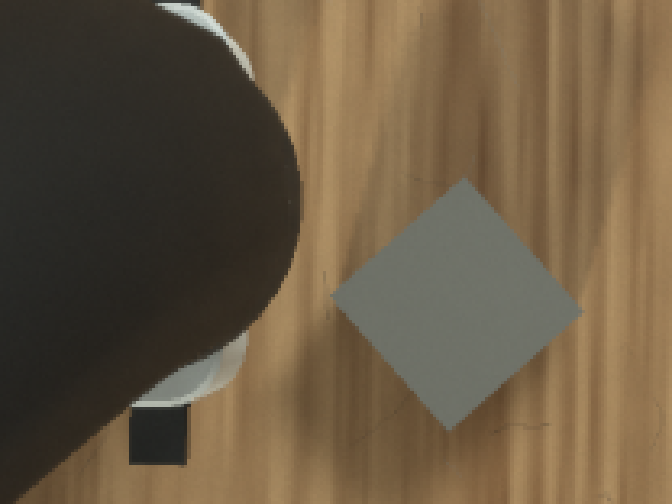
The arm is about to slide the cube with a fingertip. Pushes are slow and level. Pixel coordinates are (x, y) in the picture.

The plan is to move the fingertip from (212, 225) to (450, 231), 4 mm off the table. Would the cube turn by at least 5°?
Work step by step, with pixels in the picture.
In the picture, it goes mostly right.
The center of mass is at (456, 303).
The push's line passes above the center of mass.
Pushing right, above the center of mass, turns it clockwise.
Answer: Yes.
